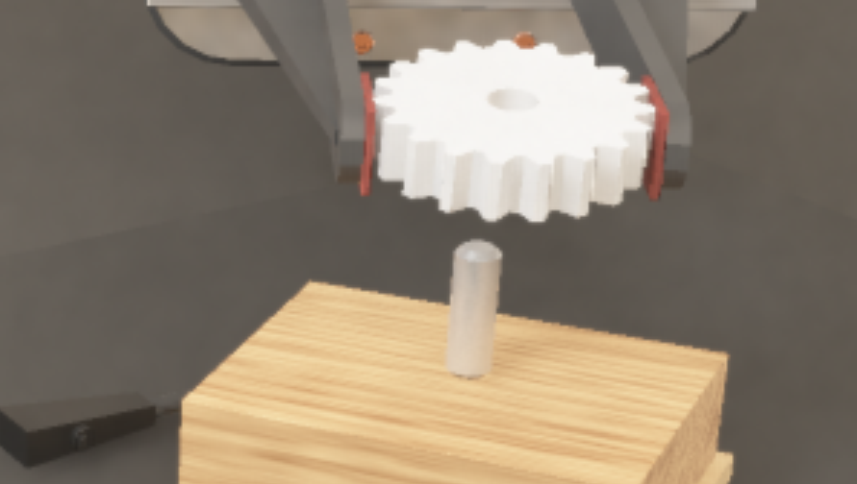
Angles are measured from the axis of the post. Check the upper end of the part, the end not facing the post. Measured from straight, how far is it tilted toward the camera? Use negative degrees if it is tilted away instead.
9°
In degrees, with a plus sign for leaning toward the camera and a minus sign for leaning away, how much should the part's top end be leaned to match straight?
-9°
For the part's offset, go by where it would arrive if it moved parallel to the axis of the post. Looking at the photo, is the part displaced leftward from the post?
No
